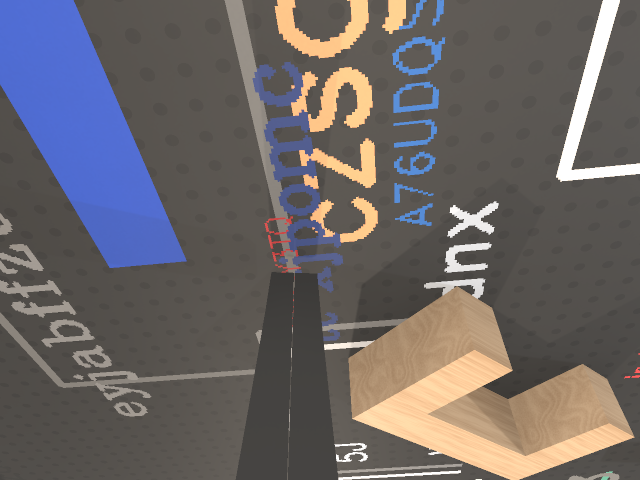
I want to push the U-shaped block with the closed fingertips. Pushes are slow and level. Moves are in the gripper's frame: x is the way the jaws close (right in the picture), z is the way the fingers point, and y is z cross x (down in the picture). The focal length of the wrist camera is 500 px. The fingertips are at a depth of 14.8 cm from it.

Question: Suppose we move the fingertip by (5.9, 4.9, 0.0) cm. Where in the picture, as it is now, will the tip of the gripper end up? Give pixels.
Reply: (451, 379)

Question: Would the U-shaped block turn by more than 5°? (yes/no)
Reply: no
